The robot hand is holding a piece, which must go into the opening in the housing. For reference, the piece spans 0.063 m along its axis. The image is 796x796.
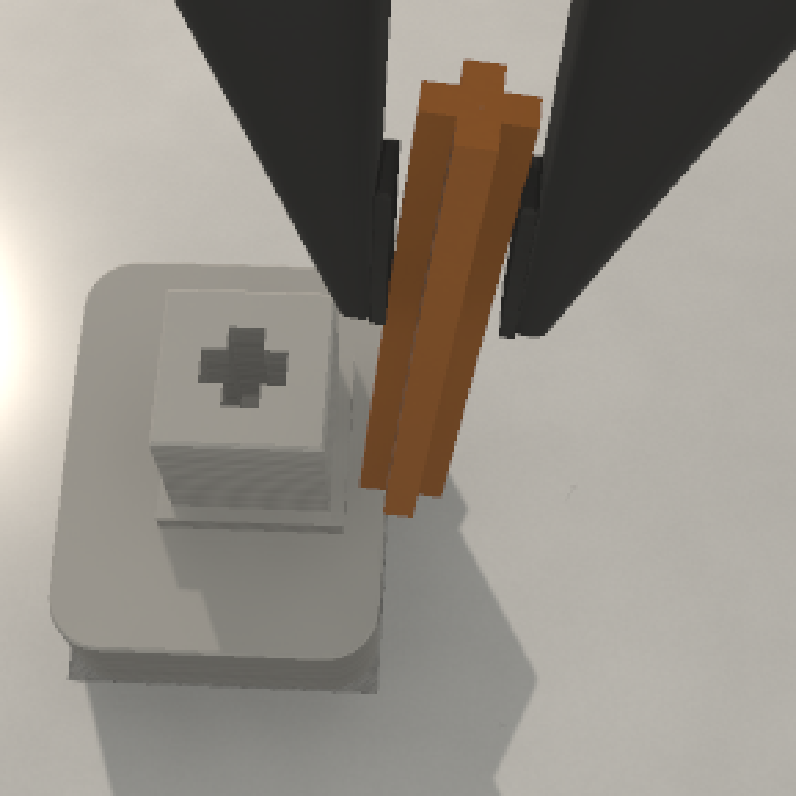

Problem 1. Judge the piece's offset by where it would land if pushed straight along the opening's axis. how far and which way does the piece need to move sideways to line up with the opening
17.4 mm left
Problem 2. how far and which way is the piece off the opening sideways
17.4 mm right
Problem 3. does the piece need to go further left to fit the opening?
yes
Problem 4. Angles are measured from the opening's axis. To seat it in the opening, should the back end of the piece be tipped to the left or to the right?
left
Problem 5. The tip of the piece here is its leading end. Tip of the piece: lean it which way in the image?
Right
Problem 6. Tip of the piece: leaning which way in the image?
Left
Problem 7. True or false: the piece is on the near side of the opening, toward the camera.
True
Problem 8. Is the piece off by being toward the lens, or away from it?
Toward the lens, 18.1 mm.
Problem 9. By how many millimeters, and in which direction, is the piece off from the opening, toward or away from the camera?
18.1 mm toward the camera
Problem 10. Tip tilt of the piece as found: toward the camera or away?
As found, the tip is tilted 7.4° toward the camera.
